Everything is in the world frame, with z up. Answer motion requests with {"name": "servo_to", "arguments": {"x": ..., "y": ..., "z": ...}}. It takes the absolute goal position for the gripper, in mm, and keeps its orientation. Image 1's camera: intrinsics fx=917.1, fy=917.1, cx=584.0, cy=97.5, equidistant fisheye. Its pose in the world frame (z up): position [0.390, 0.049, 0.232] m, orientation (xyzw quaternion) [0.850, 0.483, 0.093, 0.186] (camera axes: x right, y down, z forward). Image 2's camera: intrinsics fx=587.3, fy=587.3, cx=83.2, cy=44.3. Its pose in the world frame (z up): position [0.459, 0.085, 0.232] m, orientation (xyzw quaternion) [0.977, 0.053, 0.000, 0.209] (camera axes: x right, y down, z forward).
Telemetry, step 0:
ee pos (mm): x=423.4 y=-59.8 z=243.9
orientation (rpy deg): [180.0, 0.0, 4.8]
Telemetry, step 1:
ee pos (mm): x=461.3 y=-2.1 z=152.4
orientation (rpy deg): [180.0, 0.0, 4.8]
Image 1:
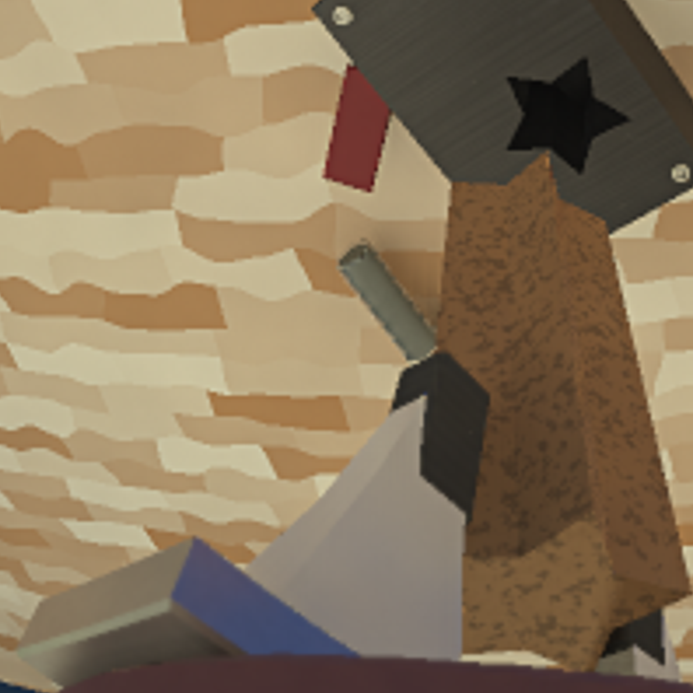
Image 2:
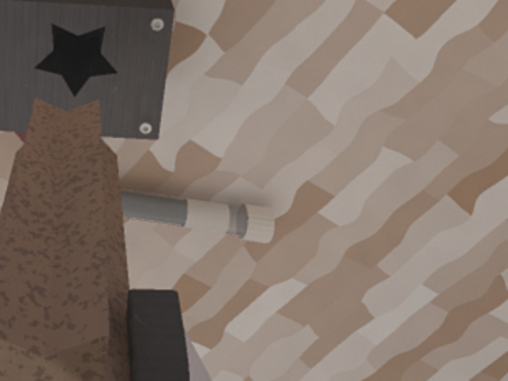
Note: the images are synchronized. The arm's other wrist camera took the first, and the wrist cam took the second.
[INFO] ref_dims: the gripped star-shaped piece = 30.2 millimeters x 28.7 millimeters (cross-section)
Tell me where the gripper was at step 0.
x=423.4 y=-59.8 z=243.9
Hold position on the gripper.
{"name": "servo_to", "arguments": {"x": 461.3, "y": -2.1, "z": 152.4}}
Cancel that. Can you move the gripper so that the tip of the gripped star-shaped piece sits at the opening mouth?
{"name": "servo_to", "arguments": {"x": 462.2, "y": 4.1, "z": 109.5}}
